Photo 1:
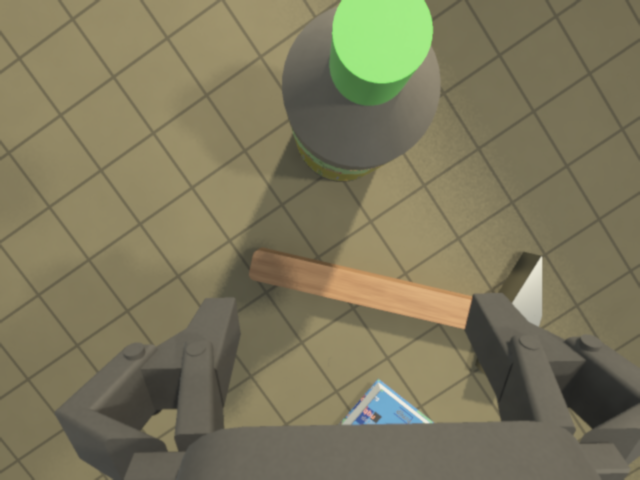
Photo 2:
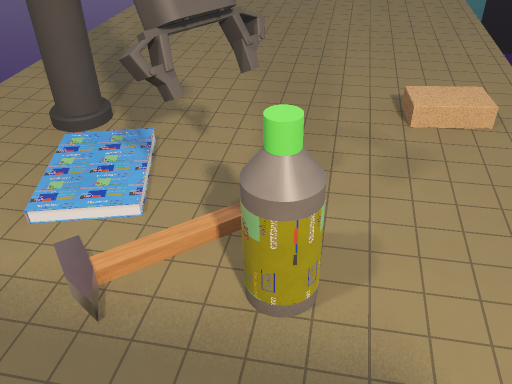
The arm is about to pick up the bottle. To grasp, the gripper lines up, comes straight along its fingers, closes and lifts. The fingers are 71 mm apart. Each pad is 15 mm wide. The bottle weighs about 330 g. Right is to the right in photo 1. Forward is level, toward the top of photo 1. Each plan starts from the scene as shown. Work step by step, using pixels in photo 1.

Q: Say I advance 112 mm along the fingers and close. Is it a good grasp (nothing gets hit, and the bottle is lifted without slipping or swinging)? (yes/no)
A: Open fingertips: (271, 180) and (399, 178)
Their height above the table: 67 mm
Way in: clear.
The fingers overlap it by 11 mm from their tips.
They meet a corner or a slope.
That's too steep for friction to hold.
Answer: no

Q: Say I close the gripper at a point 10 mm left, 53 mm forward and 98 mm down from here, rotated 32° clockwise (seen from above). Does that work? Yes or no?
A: Open fingertips: (262, 135) and (373, 203)
Their height above the table: 71 mm
Way in: clear.
The fingers overlap it by 13 mm from their tips.
They only catch its edge, so the first finger pushes it aside.
Answer: No
